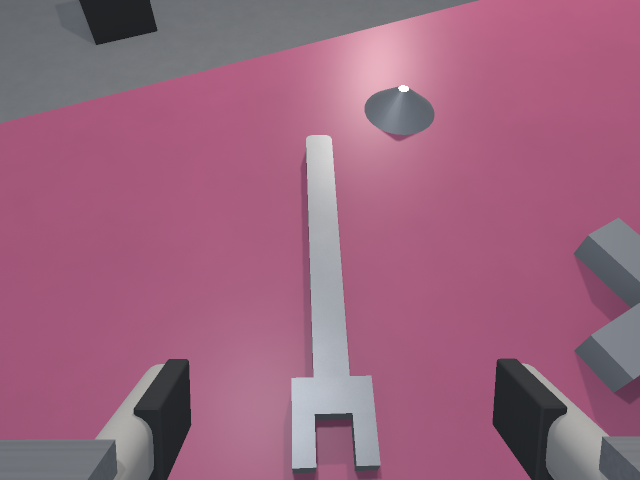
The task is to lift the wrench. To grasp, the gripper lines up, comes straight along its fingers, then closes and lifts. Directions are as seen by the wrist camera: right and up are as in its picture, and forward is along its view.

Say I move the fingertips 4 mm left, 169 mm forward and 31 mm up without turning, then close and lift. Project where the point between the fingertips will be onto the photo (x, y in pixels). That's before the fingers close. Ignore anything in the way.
[324, 257]

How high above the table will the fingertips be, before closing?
10 mm

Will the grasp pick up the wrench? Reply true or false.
true

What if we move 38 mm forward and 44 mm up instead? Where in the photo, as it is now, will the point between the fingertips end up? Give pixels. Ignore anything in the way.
[338, 233]

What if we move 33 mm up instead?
[343, 269]

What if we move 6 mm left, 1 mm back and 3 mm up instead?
[322, 383]

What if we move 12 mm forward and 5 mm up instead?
[342, 363]

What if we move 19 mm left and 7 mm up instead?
[274, 366]

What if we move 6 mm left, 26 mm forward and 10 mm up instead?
[320, 336]

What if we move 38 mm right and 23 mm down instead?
[482, 477]
